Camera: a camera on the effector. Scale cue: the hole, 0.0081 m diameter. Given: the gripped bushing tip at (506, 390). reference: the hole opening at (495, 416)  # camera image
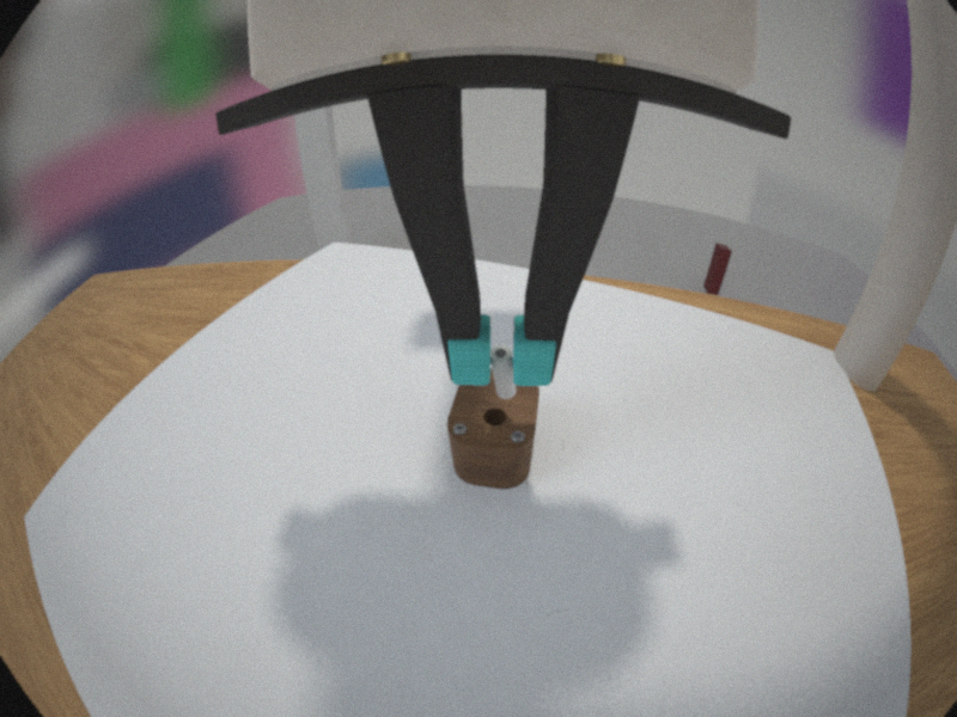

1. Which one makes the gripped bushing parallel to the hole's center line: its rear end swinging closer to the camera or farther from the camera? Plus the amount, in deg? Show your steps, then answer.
If it were straight, the gripped bushing would be seen about 45° from end-on
It's seen about 31° from end-on
Its rear end leans 45 - 31 = 14° closer to the camera, so its tip points farther from the camera
Final answer: farther, 14°
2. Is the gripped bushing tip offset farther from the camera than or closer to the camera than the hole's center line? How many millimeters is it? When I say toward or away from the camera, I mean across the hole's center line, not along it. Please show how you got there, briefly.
Tip at (506, 390), hole at (495, 416)
Gap along the axis ≈ 11.8 mm
Pushed straight in, it lands at (505, 414)
Its miss has a component of 1.8 px farther from the camera
Scale that way ≈ 2.2 px/mm
Offset = 1.8 / 2.2 = 0.8 mm
Final answer: farther, 0.8 mm
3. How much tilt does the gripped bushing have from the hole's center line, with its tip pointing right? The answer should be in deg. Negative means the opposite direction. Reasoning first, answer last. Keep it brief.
Tip at (506, 390)
10 mm back along its center line: (503, 373)
If it were straight, that would be at (506, 367)
The difference has a component of 3.3 px left
At about 3.34 px/mm, that's 3.3 / 3.34 = 1.0 mm
Its rear end leans asin(1.0 / 10) = 6° that way, so its tip points right
Final answer: +6
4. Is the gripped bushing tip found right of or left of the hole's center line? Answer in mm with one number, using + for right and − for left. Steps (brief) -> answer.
Tip at (506, 390), hole at (495, 416)
Gap along the axis ≈ 11.8 mm
Pushed straight in, it lands at (505, 414)
Its miss has a component of 10.5 px right
Scale that way ≈ 2.92 px/mm
Offset = 10.5 / 2.92 = 3.6 mm
Final answer: +3.6
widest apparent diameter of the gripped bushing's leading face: 19 px
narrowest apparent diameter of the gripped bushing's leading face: 16 px
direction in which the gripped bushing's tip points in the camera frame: [0.11, 0.59, 0.80]
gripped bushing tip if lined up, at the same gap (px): (495, 392)
